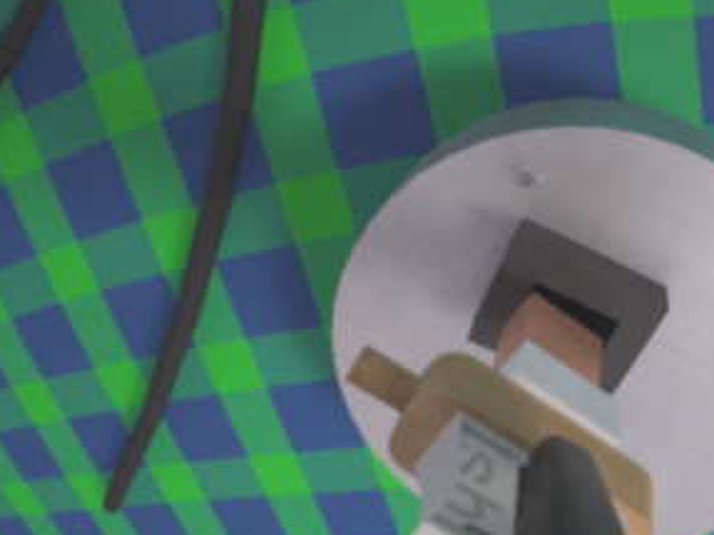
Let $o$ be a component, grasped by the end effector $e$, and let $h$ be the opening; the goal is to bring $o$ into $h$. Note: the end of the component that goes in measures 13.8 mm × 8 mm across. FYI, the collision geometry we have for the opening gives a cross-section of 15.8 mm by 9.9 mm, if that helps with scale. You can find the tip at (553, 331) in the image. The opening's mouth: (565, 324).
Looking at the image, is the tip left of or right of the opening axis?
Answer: left
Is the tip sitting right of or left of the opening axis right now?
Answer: left
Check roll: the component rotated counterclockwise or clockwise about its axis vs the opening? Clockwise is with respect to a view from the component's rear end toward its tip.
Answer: clockwise
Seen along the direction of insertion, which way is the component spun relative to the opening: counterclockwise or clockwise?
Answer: It's spun clockwise.
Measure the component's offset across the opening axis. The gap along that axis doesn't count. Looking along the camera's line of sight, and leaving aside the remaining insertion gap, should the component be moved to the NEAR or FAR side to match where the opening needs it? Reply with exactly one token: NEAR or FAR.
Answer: FAR
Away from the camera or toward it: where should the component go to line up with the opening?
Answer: Away from it
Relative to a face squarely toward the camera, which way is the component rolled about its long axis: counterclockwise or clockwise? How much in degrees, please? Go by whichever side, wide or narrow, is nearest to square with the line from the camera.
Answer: 27° clockwise
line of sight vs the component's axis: 30°
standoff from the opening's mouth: 4.9 mm
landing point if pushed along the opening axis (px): (556, 317)
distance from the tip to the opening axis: 2.0 mm
